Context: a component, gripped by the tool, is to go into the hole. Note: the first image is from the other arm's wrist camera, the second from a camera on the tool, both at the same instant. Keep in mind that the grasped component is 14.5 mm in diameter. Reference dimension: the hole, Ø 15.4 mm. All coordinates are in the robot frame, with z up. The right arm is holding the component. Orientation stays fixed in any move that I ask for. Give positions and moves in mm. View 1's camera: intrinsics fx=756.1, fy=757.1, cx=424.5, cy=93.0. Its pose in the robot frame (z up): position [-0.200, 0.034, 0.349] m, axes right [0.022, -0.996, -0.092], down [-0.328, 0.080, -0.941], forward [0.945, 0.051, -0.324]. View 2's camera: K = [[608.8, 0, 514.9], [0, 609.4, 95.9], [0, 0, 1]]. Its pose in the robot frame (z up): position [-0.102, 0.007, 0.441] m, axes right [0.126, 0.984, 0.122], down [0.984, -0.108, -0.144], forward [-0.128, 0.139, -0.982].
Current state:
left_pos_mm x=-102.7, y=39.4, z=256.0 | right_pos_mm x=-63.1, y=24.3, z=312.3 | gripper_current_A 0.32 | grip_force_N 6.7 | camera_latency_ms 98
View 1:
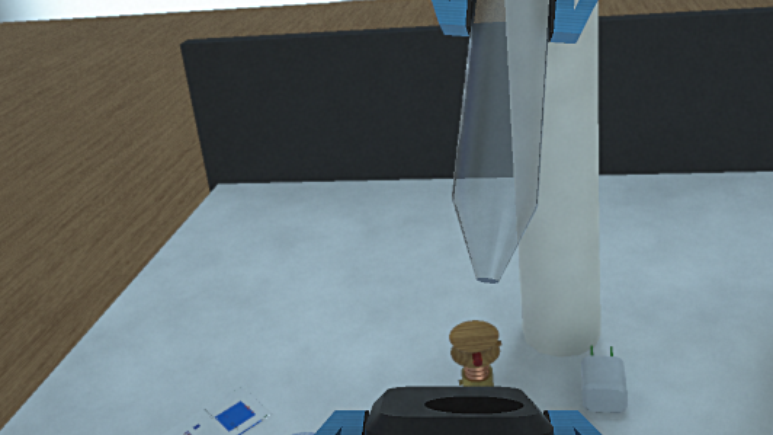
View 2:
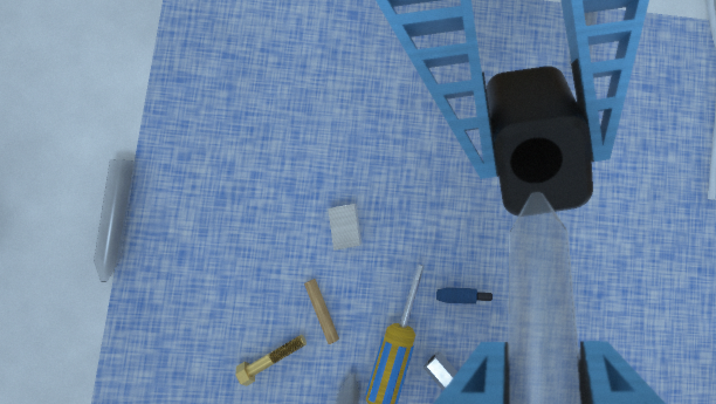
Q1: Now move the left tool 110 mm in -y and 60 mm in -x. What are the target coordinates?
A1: x=-162.7, y=-70.6, z=256.0
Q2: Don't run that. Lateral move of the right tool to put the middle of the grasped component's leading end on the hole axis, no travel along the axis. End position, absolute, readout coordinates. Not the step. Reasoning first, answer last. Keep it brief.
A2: Now at x=-63.1, y=24.3, z=312.3
Move by x=0.3, y=2.5, z=0.0
x: -63.1 + 0.3 = -62.8
y: 24.3 + 2.5 = 26.8
z: 312.3 + 0.0 = 312.3
=> x=-62.8, y=26.8, z=312.3
